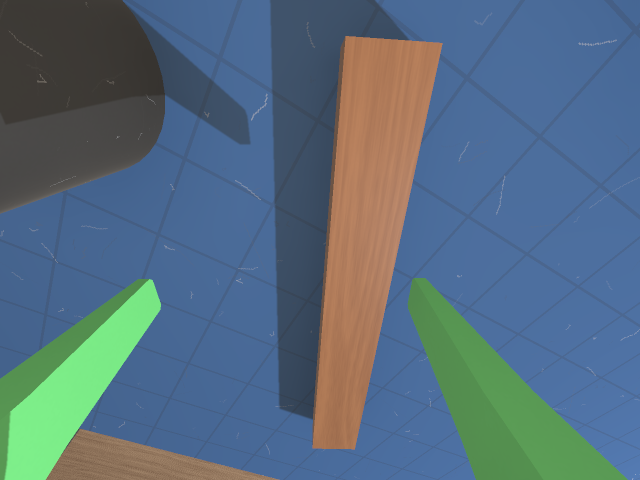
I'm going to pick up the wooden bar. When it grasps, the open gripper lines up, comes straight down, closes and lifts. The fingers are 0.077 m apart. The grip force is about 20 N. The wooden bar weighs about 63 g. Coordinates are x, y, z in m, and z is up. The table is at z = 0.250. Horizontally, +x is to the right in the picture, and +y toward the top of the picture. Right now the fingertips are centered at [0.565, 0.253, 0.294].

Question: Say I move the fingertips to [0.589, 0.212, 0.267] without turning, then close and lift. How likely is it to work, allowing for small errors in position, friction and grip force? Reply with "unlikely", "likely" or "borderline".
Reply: borderline
